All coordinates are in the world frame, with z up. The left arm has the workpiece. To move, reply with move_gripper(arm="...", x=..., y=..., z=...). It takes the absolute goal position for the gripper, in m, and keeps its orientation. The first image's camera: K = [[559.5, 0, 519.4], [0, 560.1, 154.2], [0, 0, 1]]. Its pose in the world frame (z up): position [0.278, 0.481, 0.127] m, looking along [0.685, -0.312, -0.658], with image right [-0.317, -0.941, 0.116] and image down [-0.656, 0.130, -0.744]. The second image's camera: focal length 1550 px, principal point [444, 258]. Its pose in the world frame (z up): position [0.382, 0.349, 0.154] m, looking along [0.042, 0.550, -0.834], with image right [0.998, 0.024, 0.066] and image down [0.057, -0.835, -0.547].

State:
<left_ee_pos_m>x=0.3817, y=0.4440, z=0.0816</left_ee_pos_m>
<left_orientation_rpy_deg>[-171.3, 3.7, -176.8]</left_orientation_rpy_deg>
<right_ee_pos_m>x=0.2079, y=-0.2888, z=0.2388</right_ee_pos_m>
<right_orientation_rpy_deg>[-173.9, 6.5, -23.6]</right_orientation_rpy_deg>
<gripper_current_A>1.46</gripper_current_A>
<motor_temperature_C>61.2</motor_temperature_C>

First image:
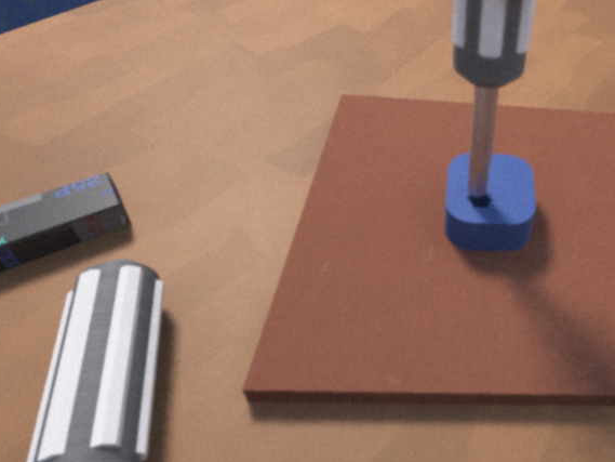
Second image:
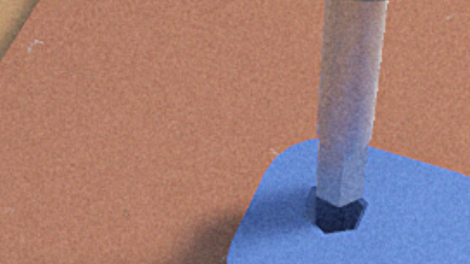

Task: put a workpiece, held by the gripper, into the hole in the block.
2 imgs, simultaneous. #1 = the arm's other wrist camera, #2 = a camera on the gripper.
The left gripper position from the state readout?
x=0.3817, y=0.4440, z=0.0816
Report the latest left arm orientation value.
[-171.3, 3.7, -176.8]
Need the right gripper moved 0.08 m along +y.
move_gripper(arm="right", x=0.2079, y=-0.2088, z=0.2388)
